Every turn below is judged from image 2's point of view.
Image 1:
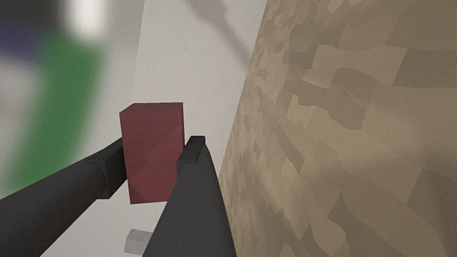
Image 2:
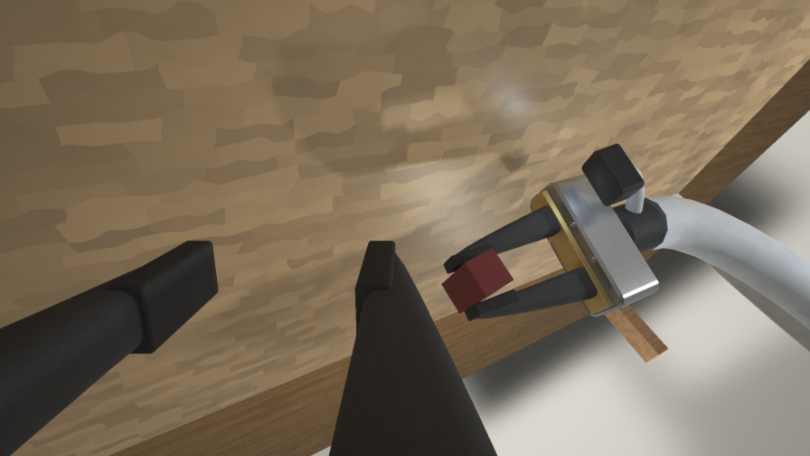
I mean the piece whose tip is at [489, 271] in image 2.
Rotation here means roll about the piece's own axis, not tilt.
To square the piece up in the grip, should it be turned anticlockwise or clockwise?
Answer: Clockwise
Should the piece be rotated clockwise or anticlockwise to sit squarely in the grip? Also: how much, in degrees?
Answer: 9° clockwise
